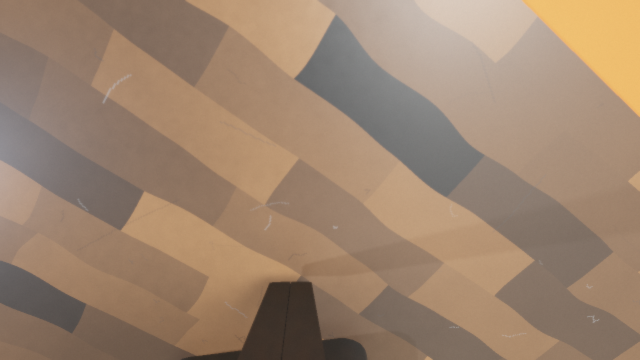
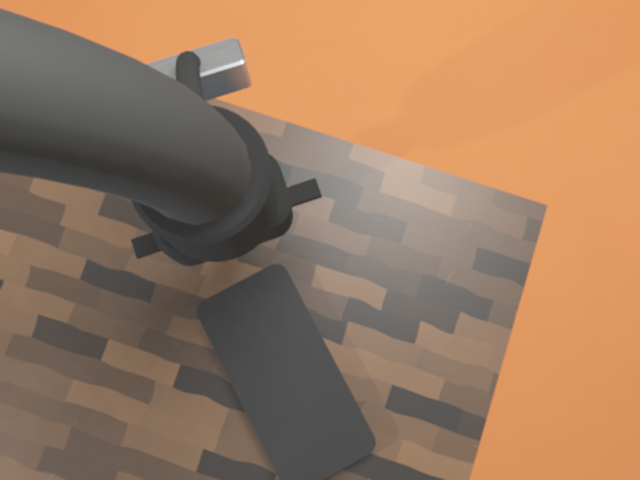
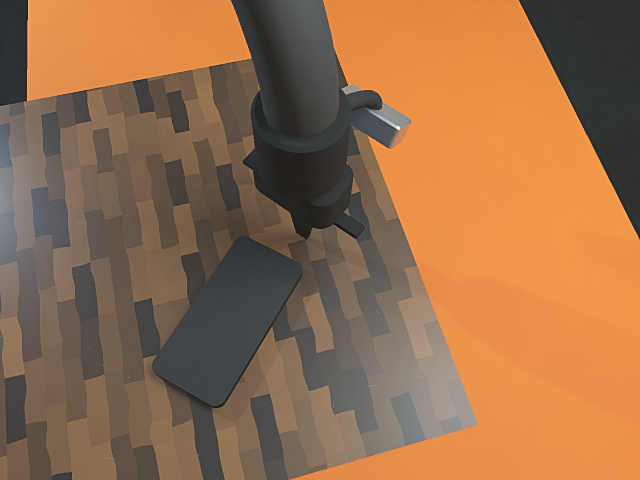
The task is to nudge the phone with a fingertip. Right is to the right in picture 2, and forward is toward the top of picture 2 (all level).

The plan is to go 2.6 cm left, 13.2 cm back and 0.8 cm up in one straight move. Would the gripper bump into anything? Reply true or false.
true
